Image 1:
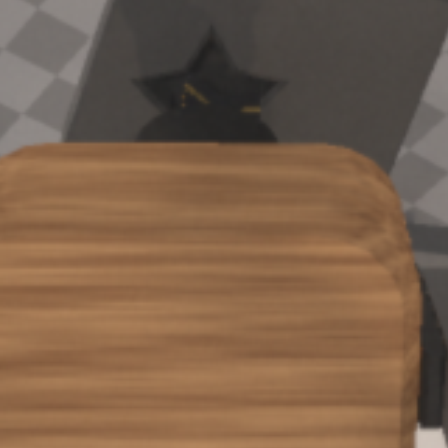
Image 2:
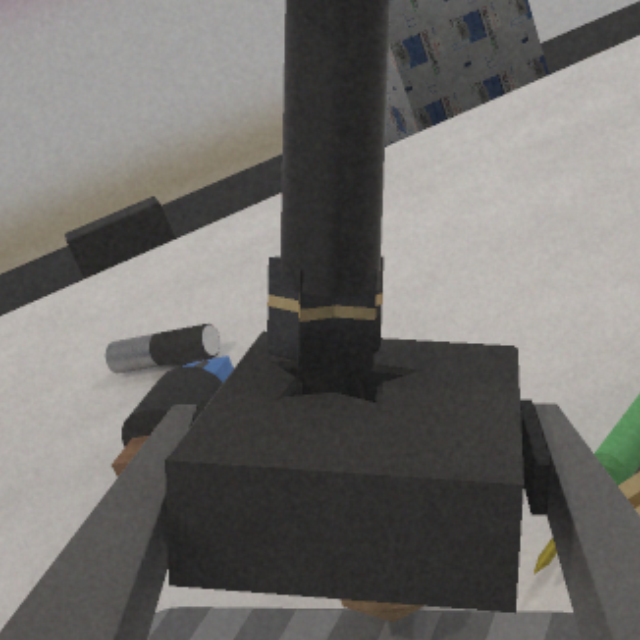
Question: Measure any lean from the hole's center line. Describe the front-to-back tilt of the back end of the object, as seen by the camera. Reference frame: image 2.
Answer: Leaning away from the camera
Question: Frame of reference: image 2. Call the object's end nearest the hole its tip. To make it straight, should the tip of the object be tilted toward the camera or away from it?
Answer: The tip should be tilted 4.5° away from the camera.
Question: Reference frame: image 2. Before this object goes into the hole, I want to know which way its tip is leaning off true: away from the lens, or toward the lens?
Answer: Toward the lens
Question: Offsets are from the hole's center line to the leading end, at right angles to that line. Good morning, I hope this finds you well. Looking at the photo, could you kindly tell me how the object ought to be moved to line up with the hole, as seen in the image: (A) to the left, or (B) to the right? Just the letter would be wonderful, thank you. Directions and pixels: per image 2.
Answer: B
